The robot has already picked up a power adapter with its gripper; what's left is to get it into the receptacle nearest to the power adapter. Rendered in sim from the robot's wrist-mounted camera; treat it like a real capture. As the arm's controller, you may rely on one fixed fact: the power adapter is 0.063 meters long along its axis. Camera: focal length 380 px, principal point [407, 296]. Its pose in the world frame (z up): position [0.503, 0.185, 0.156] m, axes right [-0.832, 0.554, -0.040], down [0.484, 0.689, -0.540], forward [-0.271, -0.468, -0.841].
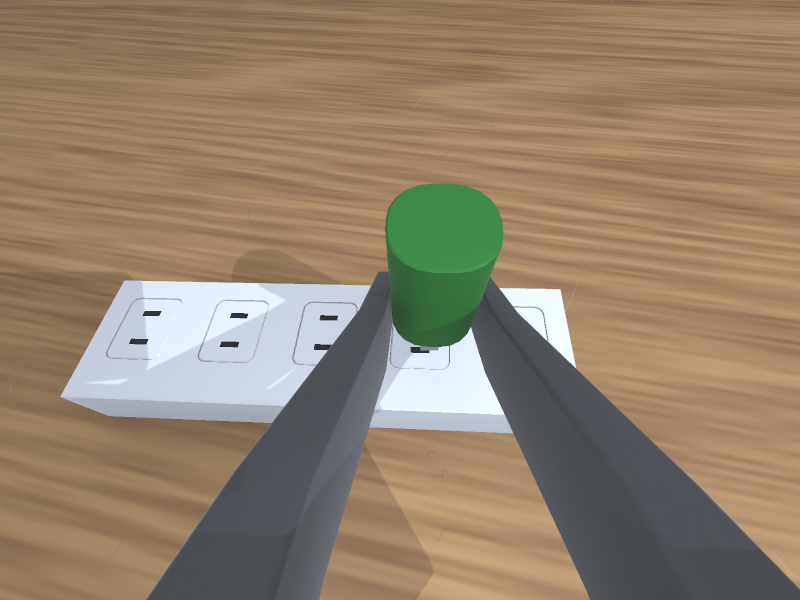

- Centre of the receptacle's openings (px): [420, 334]
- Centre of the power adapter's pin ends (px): [429, 332]
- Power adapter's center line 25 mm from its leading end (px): [433, 301]
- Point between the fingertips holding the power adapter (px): [432, 298]
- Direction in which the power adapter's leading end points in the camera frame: [0.00, 0.46, 0.89]
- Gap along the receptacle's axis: 5 mm
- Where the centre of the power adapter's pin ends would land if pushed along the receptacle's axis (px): [429, 338]
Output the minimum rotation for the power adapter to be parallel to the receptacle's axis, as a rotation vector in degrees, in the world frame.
[5, -1, 0]
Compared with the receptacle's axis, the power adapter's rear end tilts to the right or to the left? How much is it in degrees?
2.5 degrees right
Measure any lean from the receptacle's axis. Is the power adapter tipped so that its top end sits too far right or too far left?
right
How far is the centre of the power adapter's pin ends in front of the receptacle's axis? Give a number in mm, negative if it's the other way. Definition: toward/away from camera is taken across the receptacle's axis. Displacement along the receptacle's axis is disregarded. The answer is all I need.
2
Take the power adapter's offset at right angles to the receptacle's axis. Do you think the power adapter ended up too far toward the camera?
Yes
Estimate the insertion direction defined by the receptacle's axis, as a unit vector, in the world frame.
[0.00, 0.00, -1.00]
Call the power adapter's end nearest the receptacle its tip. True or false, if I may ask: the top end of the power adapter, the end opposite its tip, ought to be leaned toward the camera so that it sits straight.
False
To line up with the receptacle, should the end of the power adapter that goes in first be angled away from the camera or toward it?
toward
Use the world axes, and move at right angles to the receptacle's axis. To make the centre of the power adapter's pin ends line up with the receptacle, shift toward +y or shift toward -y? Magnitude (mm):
3 mm -y
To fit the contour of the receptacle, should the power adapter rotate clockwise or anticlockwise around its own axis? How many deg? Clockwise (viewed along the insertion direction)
1.4 degrees clockwise
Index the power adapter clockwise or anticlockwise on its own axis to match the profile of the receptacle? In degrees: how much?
1.4 degrees clockwise
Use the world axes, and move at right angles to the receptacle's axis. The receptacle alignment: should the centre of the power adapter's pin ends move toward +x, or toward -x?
+x
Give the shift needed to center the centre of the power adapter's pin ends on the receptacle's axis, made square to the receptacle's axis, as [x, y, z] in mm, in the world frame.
[1.8, -3.1, 0.0]
